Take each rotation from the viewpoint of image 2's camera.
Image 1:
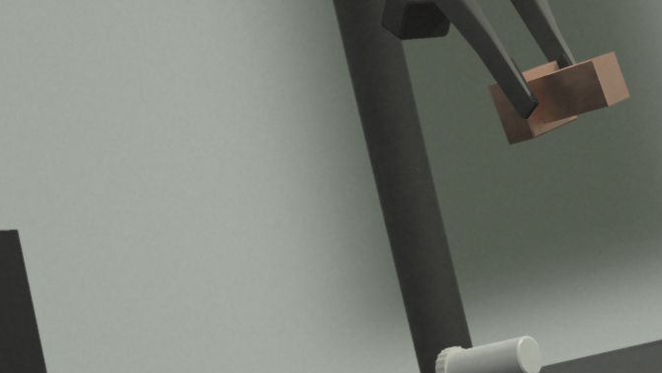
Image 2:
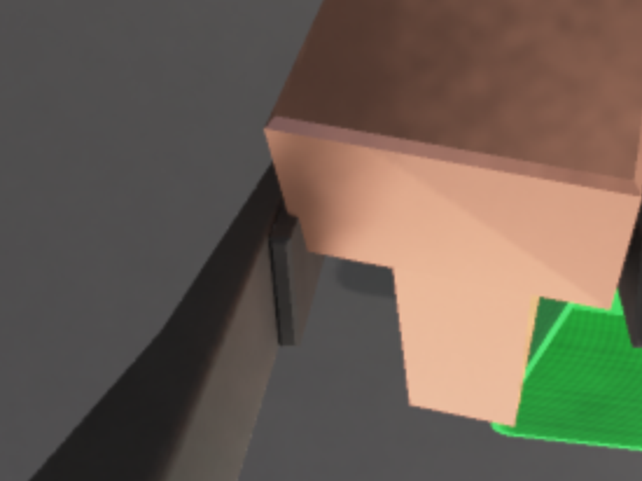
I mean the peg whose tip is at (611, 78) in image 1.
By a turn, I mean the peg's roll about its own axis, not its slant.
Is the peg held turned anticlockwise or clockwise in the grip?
Clockwise
